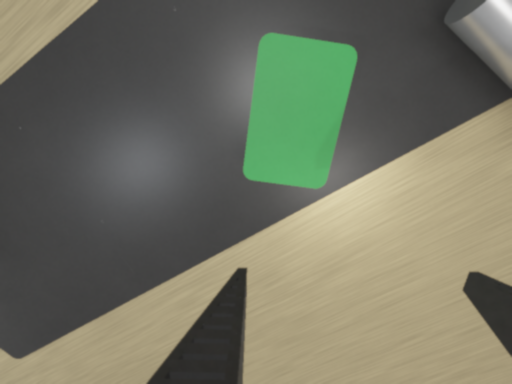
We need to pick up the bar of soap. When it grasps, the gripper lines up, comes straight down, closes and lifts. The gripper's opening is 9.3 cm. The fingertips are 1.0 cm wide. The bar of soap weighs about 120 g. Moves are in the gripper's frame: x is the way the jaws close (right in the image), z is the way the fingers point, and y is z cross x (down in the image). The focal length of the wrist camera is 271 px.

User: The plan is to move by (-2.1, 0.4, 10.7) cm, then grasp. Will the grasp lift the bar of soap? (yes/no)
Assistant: no

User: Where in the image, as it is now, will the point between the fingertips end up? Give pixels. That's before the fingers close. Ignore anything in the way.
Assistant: (284, 193)

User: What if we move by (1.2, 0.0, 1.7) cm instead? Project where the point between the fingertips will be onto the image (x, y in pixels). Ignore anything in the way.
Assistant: (369, 256)

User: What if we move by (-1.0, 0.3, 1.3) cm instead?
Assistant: (325, 266)
